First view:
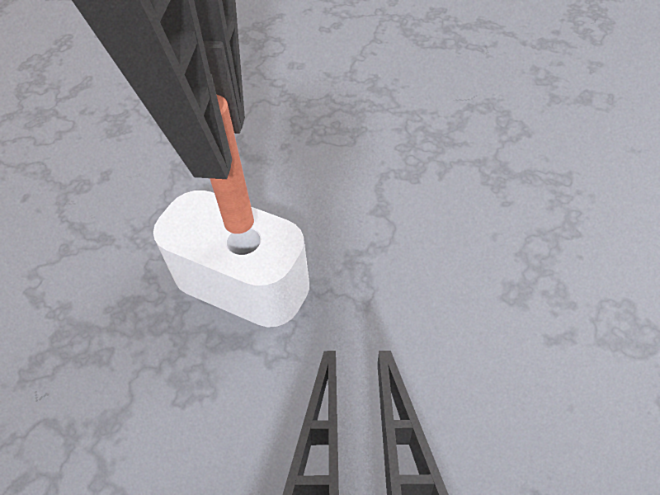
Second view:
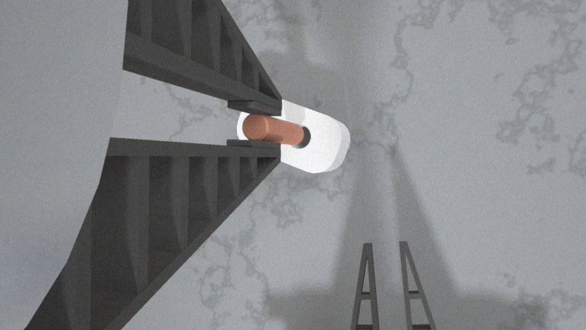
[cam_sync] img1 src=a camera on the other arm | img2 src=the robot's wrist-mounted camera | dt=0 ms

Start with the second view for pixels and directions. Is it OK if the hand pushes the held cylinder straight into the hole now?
Yes. It's lined up and straight, so guide it straight in.
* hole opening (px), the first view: (243, 240)
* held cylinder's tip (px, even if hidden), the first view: (239, 223)
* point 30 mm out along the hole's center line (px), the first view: (225, 171)
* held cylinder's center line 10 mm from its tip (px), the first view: (233, 201)
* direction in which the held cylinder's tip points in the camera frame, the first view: [0.04, 0.58, 0.81]
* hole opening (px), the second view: (298, 136)
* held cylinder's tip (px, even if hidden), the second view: (293, 134)
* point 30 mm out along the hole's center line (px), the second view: (276, 132)
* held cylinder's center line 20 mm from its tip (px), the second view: (278, 131)
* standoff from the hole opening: 7.8 mm
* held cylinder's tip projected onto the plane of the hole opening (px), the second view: (298, 135)
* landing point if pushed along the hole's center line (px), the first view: (243, 239)

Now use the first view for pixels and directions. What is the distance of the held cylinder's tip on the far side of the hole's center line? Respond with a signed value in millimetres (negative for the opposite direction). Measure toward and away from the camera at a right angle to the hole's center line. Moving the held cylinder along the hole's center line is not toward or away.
0.5

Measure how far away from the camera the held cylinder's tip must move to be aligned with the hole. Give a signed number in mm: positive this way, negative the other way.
-0.5
